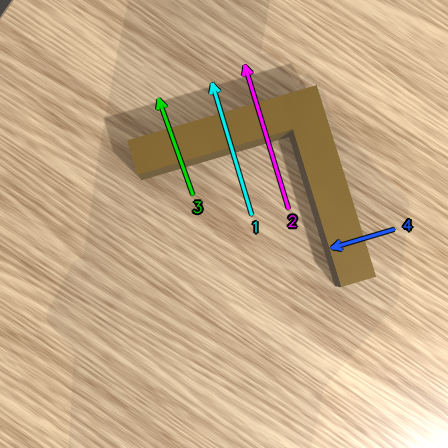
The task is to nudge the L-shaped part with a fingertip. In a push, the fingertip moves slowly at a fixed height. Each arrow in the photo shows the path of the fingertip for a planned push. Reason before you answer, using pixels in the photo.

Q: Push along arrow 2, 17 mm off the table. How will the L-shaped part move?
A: Center of mass: [274, 165]
Path: [288, 208] to [245, 66]
The line of the push goes through the center of mass.
That leaves almost no lever to turn it.
Answer: It slides along with almost no turn.
